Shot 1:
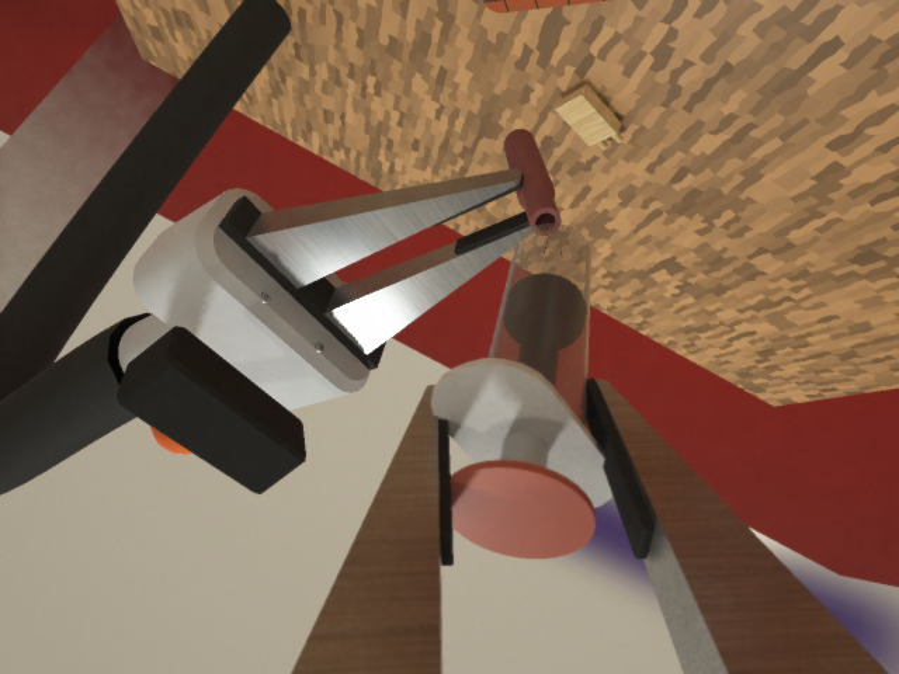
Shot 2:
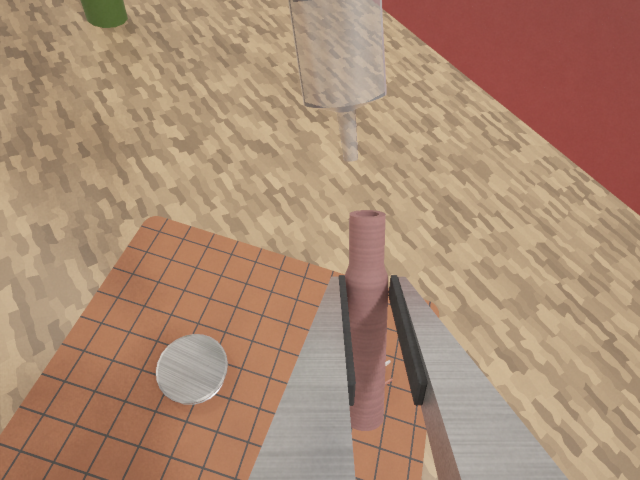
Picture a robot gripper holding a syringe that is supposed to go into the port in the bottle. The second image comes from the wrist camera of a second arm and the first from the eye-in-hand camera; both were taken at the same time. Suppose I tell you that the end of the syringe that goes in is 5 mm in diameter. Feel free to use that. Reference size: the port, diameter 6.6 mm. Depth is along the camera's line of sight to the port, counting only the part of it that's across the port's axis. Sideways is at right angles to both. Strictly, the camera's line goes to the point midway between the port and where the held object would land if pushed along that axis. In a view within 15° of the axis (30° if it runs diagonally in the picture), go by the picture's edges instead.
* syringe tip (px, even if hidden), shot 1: [556, 229]
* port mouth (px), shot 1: [545, 222]
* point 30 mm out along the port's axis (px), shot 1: [562, 272]
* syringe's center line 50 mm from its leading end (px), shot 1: [541, 333]
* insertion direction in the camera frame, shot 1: [-0.03, -0.63, 0.77]
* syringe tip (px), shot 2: [350, 159]
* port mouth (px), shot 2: [367, 213]
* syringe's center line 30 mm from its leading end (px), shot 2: [338, 39]
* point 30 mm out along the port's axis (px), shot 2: [369, 100]
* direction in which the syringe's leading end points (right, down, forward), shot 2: [0.14, 0.87, 0.48]
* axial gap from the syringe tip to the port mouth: 14.9 mm
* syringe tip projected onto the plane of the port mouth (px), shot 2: [350, 211]
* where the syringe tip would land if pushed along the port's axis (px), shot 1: [547, 206]

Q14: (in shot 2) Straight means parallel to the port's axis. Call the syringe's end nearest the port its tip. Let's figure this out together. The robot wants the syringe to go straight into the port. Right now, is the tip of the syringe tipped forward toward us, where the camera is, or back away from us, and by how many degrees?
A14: Back away from us, 12.6 degrees.

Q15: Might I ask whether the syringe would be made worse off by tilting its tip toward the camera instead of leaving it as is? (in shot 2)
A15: No

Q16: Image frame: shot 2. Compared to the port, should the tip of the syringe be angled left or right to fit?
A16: Left.

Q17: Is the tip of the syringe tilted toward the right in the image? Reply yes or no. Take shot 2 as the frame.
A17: yes

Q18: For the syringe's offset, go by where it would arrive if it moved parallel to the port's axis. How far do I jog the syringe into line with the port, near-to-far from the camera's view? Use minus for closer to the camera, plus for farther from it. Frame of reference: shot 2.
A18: -2.6 mm

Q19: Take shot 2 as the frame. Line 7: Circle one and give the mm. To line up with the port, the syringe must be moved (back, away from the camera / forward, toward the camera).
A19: Forward, toward the camera, 2.6 mm
